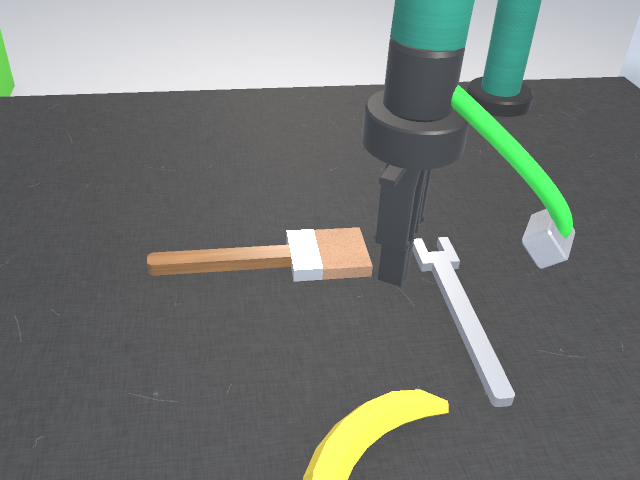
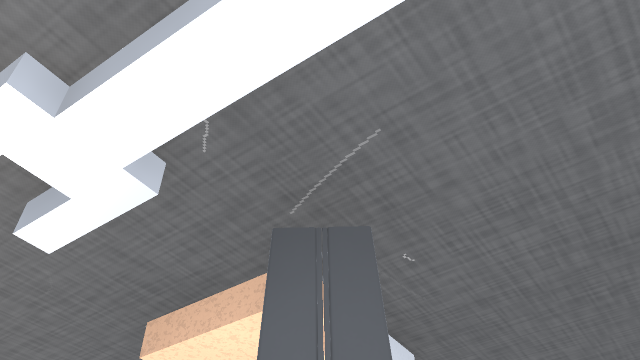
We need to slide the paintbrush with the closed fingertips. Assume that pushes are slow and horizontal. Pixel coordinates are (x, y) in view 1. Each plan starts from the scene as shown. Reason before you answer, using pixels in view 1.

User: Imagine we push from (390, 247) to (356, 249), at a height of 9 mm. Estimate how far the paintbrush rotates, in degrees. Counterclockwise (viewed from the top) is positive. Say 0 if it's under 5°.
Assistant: Center of mass: (287, 255)
The line of the push goes through the center of mass.
That leaves almost no lever to turn it.
Answer: 0

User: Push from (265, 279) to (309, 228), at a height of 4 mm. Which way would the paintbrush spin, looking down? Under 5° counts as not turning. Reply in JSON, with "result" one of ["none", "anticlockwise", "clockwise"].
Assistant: Center of mass: (287, 255)
Looking along the push, its line passes 3 mm left of the center of mass.
The fingertip meets that side 35° from head-on, so it slides along it, and the force ends up left of the center of mass.
That turns it clockwise.
Answer: {"result": "clockwise"}

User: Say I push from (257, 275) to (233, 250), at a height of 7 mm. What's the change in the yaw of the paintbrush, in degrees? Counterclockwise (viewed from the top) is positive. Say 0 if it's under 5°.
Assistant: Center of mass: (287, 255)
Looking along the push, its line passes 38 mm left of the center of mass.
Pushing on the left turns it clockwise.
Answer: -20

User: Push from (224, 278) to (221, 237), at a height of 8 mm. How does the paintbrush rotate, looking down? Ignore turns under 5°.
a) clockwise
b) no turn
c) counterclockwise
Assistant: Center of mass: (287, 255)
Looking along the push, its line passes 59 mm left of the center of mass.
Pushing on the left turns it clockwise.
Answer: a

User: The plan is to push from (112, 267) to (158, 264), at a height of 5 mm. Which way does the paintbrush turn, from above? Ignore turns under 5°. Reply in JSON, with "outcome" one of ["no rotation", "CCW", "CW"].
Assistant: Center of mass: (287, 255)
The line of the push goes through the center of mass.
That leaves almost no lever to turn it.
Answer: {"outcome": "no rotation"}
